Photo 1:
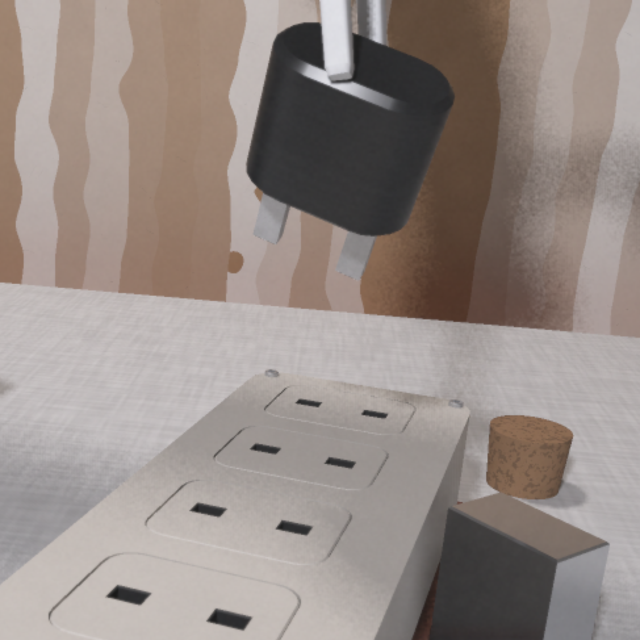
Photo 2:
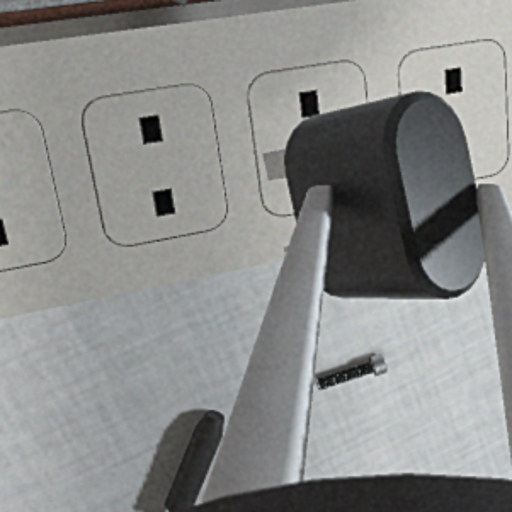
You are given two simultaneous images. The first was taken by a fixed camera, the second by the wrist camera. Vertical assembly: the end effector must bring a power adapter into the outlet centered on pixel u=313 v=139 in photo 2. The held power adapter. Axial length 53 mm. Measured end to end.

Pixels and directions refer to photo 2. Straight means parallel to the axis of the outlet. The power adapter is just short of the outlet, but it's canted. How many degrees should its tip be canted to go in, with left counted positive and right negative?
-24°

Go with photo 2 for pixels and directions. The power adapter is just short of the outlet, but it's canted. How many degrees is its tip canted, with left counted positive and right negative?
+24°

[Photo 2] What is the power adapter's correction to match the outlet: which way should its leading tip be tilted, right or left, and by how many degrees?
Right, 24 degrees

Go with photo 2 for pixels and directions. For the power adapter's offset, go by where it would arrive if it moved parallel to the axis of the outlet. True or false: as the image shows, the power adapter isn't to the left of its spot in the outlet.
False

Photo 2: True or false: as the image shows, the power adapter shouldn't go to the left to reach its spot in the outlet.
True

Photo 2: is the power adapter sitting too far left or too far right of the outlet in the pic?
too far left

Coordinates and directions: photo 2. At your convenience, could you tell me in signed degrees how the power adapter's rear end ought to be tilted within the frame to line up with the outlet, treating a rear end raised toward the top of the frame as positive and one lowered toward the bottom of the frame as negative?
-18°

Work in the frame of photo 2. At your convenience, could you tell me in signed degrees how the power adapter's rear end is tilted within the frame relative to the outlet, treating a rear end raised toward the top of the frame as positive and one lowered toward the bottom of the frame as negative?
+18°

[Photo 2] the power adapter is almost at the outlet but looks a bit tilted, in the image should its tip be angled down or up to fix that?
its tip should be angled up.
